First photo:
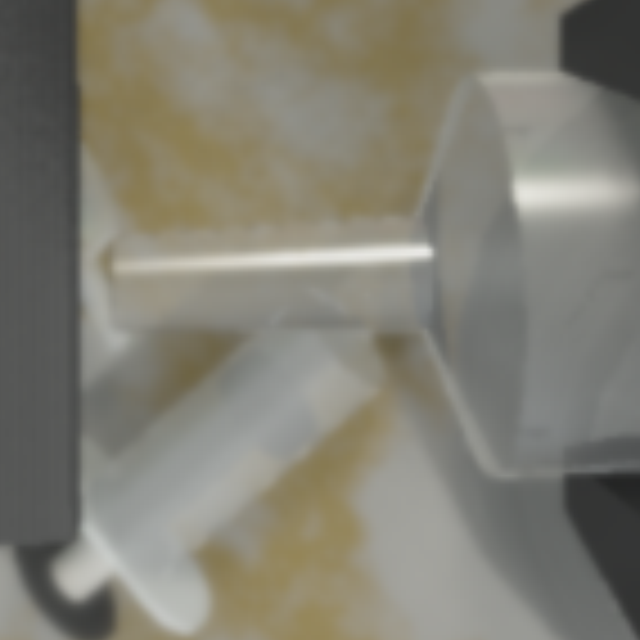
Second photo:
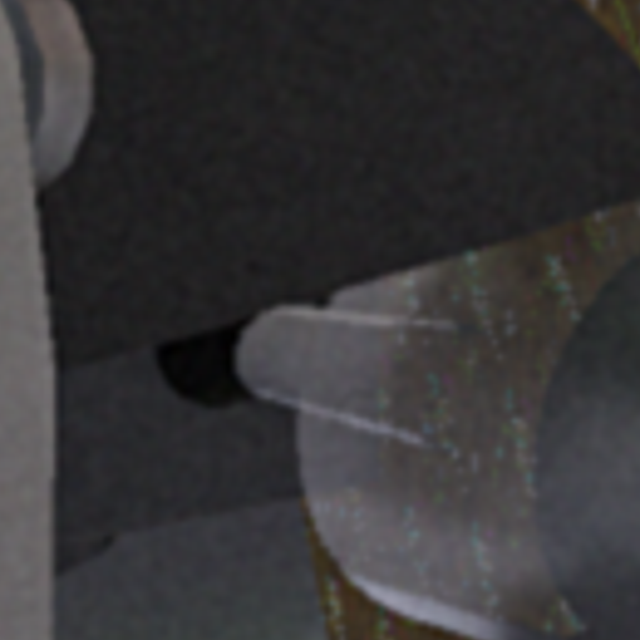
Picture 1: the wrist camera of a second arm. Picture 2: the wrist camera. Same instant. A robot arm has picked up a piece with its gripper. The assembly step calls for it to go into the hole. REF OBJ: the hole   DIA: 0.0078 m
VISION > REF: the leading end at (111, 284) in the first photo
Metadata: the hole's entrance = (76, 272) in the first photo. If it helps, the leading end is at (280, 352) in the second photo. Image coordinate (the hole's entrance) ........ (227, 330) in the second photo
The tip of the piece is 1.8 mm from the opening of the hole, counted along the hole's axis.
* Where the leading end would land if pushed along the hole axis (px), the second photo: (261, 348)
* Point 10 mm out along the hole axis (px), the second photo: (333, 351)
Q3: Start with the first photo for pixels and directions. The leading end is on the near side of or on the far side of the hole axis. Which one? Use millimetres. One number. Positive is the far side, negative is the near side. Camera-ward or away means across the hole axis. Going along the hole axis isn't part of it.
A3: 2.1
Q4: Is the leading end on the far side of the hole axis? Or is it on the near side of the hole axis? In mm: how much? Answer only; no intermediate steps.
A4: Far side, 2.1 mm
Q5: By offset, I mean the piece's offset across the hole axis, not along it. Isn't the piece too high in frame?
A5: No
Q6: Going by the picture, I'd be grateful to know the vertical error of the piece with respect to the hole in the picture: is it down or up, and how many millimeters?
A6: Down, 0.6 mm
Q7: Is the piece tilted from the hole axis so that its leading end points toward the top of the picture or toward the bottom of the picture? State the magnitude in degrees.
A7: 0.0 degrees
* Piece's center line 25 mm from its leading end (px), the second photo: (581, 412)
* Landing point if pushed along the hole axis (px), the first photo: (75, 285)
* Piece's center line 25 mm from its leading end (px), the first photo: (593, 266)
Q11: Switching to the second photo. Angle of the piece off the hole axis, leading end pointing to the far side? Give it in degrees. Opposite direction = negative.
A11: 0.0
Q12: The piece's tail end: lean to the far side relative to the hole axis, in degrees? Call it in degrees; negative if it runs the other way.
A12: 0.0
